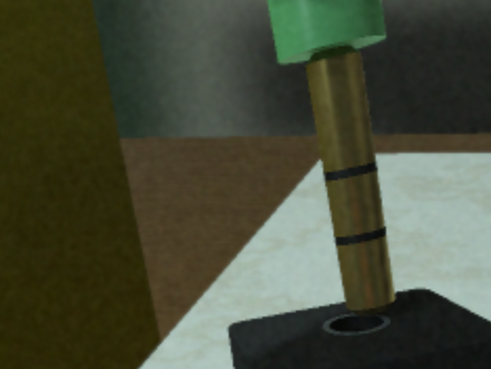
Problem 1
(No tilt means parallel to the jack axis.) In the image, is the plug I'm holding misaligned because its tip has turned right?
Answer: Yes

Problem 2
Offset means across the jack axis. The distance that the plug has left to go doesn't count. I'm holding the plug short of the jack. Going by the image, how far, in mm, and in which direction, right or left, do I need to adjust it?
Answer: 2.1 mm, left

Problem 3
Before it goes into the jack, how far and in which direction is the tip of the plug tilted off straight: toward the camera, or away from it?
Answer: 4.0° toward the camera

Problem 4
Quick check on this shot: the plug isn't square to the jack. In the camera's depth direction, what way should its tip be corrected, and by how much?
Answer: Away from the camera, 4.0°

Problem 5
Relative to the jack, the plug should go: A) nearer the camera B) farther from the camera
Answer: A
